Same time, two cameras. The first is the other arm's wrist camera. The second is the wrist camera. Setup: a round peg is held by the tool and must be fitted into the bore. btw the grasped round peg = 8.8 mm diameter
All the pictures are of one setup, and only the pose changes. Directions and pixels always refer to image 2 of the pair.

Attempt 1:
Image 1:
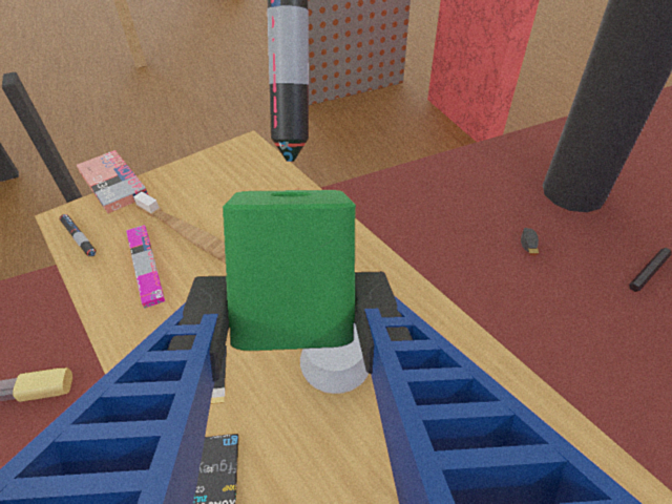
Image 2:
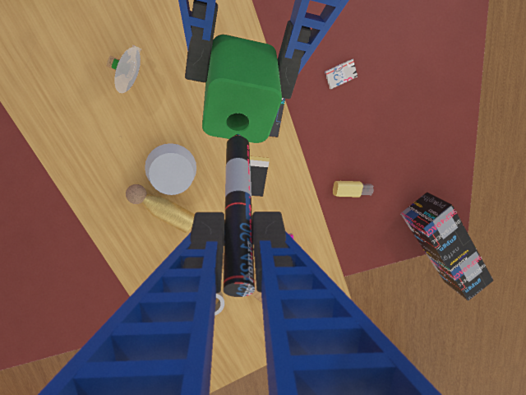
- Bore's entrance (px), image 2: [237, 122]

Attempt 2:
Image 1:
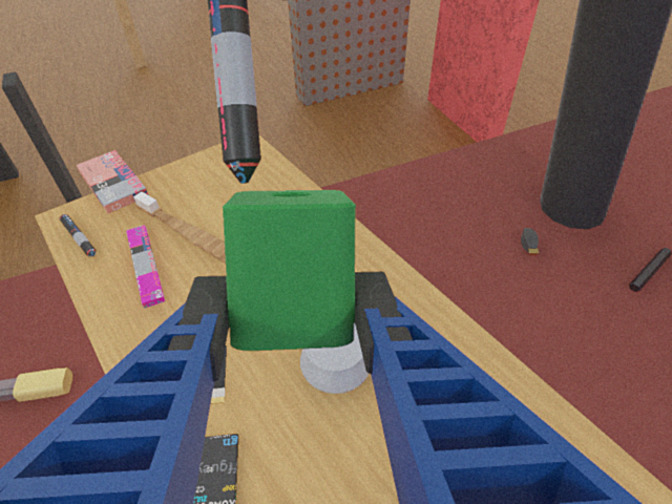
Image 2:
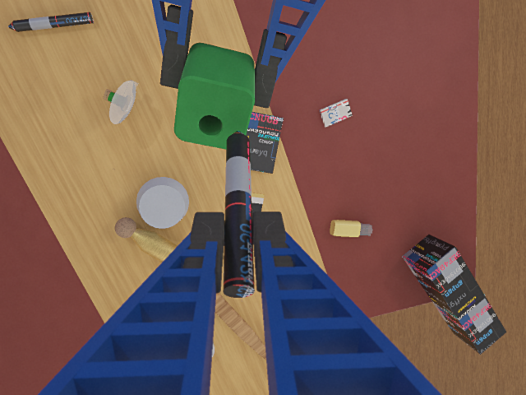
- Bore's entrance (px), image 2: [210, 126]
